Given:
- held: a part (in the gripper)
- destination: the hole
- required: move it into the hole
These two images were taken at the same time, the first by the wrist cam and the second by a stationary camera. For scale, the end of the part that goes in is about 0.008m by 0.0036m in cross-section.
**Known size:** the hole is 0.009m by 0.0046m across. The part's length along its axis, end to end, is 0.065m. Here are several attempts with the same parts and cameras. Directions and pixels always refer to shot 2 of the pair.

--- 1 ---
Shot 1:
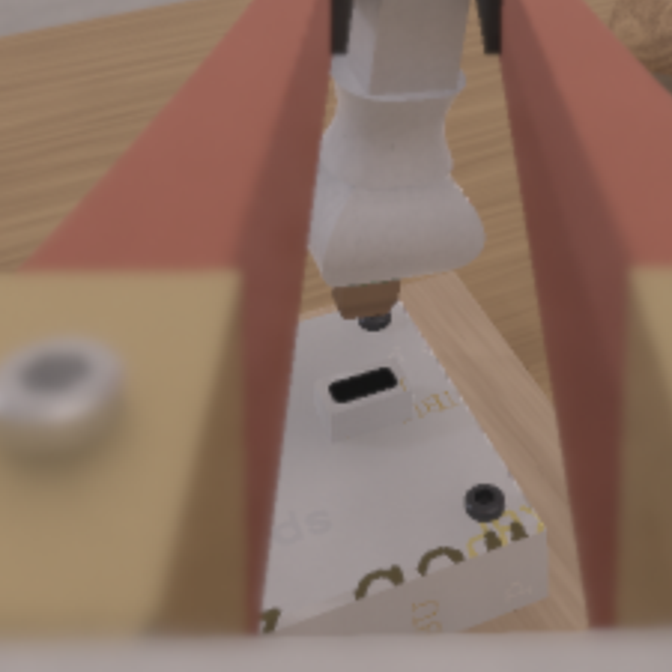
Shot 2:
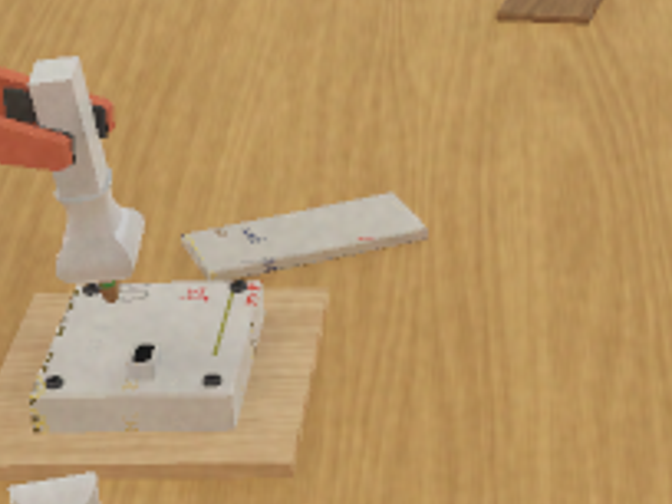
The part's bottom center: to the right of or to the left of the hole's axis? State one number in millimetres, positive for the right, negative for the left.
-5.7
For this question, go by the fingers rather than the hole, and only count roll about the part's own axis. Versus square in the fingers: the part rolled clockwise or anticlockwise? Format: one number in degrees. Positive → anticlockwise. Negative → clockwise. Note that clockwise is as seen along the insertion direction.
21.1
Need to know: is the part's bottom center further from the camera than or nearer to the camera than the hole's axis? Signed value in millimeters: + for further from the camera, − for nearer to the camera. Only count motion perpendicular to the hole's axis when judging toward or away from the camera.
2.5
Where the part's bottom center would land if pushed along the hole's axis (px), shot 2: (119, 351)
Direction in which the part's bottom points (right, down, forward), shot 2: [0.18, 0.83, 0.53]
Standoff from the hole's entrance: 15.6 mm

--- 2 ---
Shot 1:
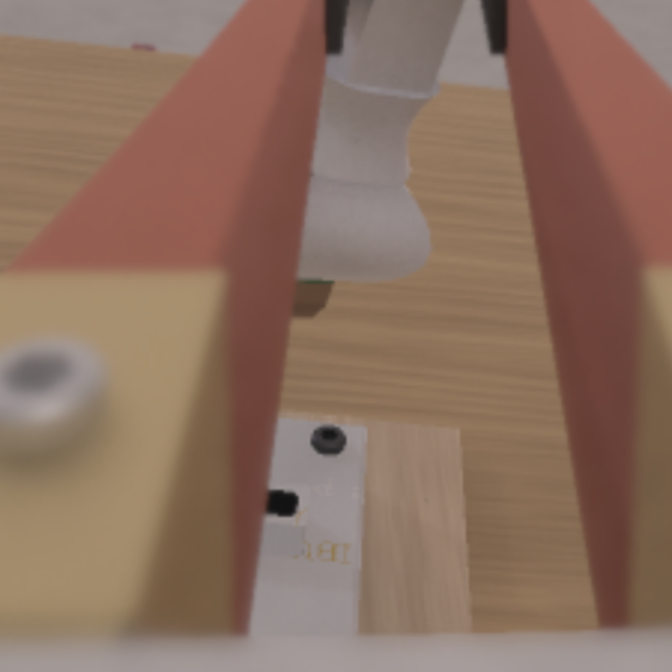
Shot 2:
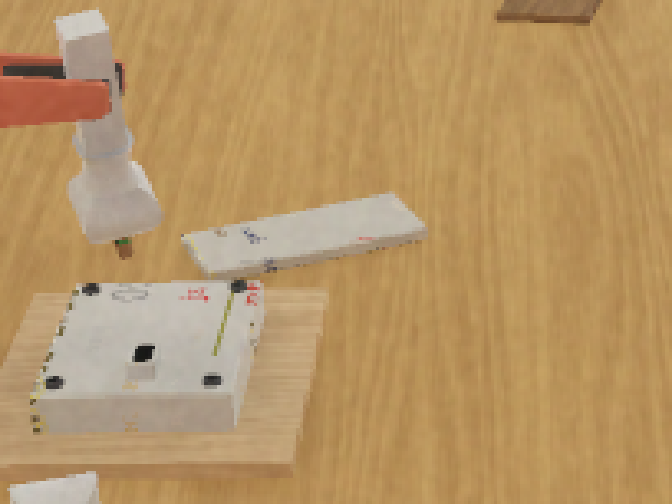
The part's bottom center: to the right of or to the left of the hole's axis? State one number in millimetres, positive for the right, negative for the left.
-2.0
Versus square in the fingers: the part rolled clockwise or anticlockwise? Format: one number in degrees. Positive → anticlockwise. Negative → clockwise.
21.9
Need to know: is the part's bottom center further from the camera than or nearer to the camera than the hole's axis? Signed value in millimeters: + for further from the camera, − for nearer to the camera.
0.4
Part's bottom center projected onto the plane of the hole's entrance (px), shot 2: (135, 353)
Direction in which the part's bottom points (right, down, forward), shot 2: [0.11, 0.82, 0.56]
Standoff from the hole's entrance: 28.0 mm

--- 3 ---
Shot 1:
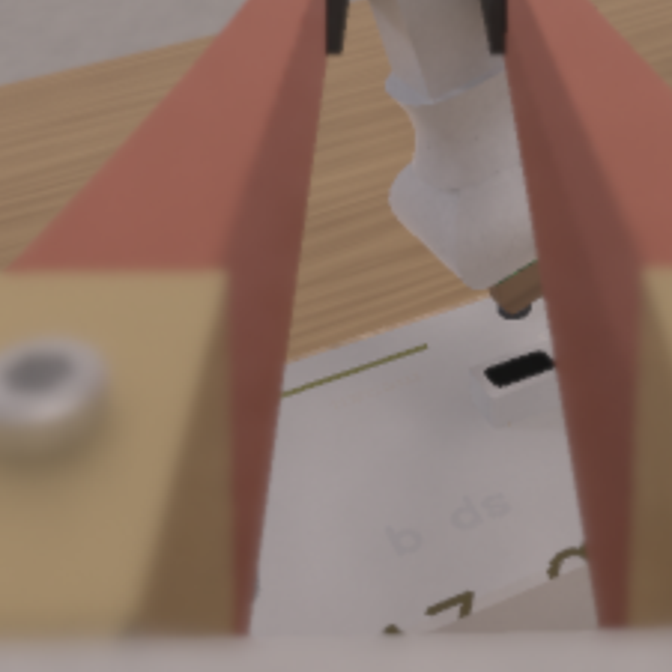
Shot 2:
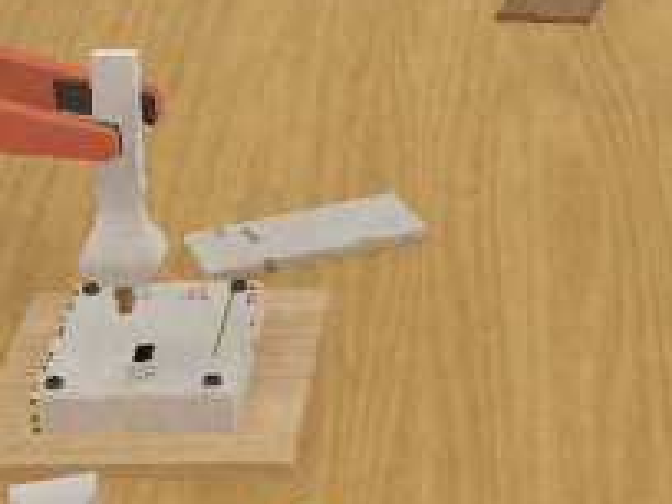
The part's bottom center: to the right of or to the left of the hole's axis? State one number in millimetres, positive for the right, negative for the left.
-3.1
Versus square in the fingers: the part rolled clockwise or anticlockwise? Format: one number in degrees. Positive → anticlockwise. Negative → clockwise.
25.7
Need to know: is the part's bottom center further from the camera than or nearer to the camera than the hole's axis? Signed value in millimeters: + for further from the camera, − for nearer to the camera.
0.4
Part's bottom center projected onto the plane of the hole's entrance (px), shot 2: (130, 353)
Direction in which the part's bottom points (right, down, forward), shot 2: [0.03, 0.98, 0.21]
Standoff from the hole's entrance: 11.7 mm

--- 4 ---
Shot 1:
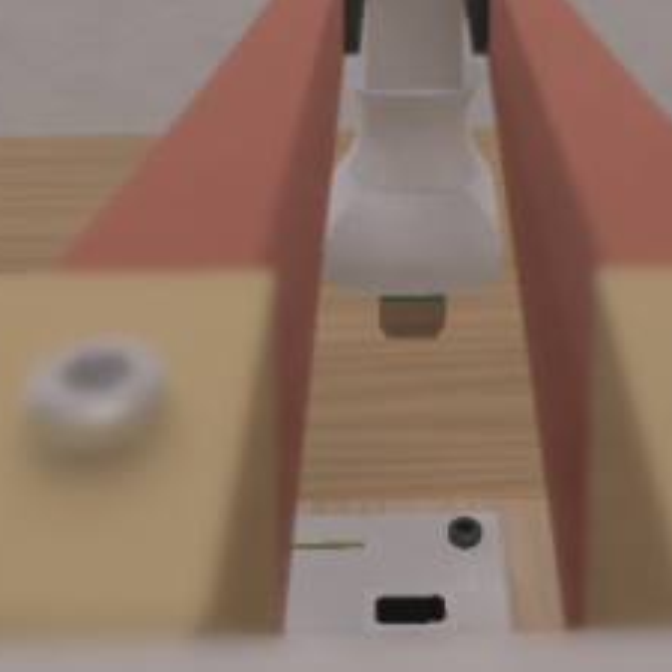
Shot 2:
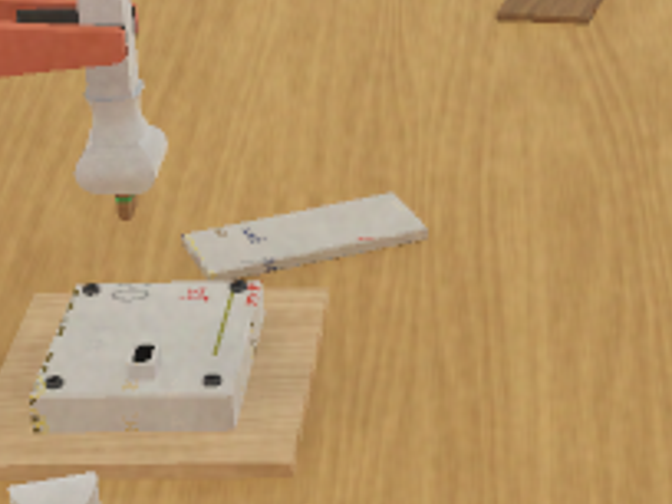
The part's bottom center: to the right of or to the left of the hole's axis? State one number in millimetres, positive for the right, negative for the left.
0.0
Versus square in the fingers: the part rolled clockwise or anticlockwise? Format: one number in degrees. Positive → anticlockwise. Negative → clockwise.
0.0
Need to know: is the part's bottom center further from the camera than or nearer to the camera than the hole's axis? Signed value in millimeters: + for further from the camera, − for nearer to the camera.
0.0
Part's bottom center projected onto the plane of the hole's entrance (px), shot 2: (143, 353)
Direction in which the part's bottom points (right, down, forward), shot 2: [0.08, 0.91, 0.41]
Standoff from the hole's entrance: 37.9 mm
